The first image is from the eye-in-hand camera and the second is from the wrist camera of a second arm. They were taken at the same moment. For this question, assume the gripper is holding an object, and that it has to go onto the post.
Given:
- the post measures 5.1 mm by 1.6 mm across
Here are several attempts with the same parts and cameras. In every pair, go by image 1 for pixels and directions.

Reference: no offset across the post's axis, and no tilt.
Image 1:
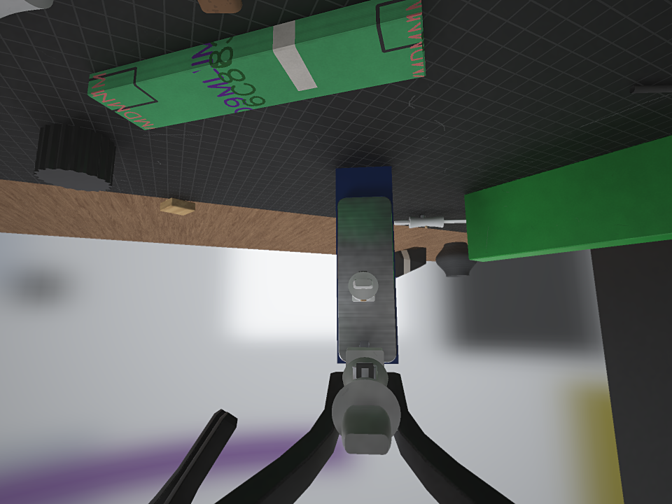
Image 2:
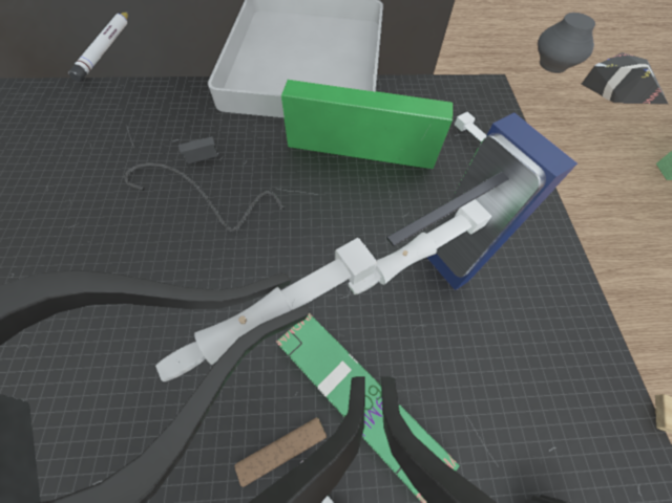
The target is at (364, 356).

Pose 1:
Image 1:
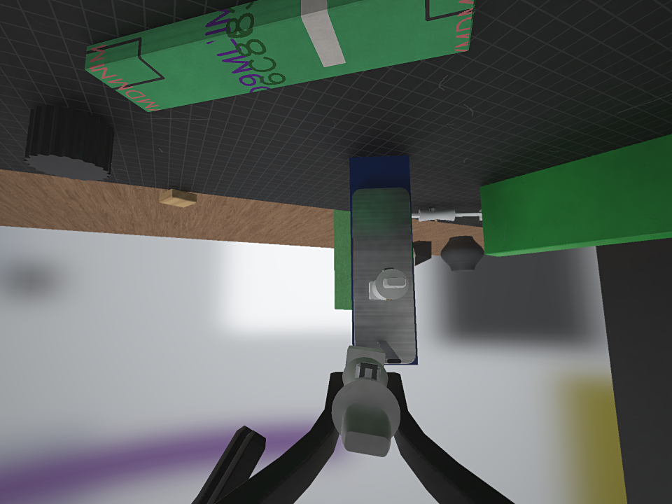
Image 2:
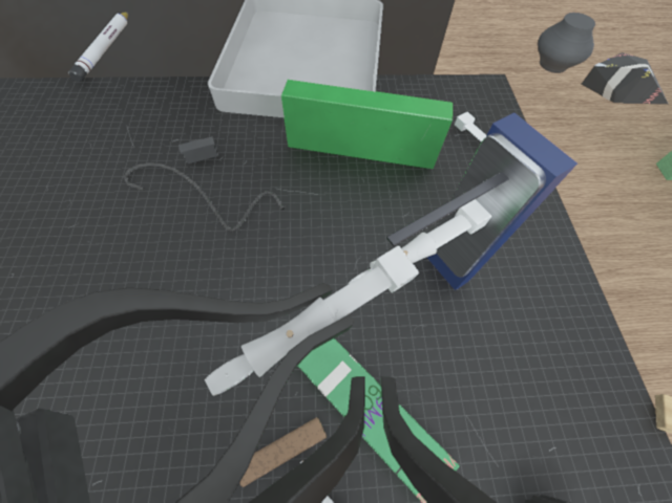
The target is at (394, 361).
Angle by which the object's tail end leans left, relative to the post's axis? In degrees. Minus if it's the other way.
+1
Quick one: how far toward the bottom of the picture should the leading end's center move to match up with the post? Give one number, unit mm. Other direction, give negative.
0
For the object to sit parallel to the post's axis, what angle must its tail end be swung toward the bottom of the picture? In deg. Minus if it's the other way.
+1
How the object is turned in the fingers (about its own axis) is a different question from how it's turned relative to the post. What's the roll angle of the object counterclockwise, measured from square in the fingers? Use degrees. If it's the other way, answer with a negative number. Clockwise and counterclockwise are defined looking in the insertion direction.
-8
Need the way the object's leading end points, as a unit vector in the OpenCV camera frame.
[0.09, 0.17, 0.98]

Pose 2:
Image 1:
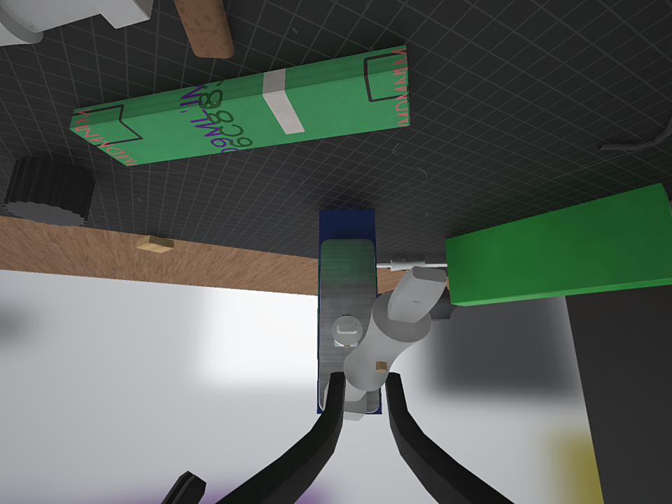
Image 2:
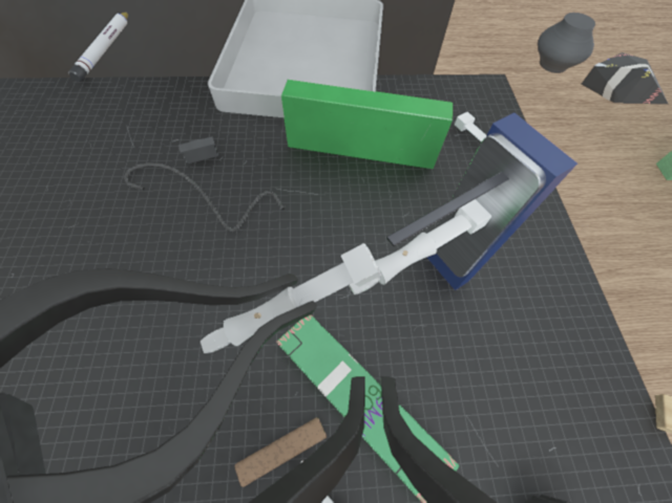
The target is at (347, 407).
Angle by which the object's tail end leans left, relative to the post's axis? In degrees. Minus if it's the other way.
-11
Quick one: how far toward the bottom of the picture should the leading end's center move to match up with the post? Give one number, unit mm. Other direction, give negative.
+2
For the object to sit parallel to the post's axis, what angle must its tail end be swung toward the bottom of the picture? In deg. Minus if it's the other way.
+21
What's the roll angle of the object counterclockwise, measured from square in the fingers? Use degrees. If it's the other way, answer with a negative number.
-2
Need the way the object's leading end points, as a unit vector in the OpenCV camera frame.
[-0.16, 0.61, 0.78]

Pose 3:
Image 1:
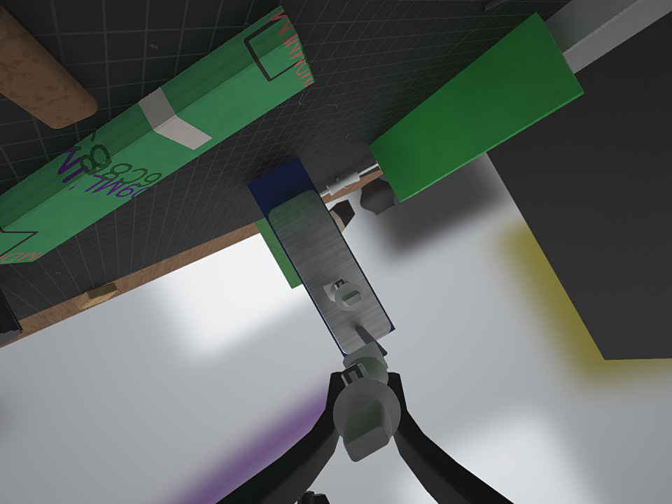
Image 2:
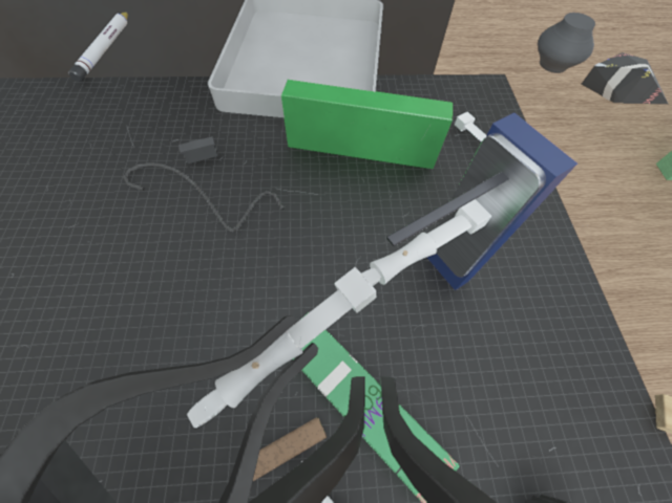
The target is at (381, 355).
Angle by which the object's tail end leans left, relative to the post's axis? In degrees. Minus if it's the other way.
+9
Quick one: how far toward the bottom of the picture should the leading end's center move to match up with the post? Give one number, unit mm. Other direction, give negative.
+2
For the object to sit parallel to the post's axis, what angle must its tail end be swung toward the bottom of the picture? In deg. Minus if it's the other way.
+7
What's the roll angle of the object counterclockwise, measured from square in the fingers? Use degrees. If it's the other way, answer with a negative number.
+29
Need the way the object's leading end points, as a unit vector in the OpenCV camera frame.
[0.09, 0.17, 0.98]
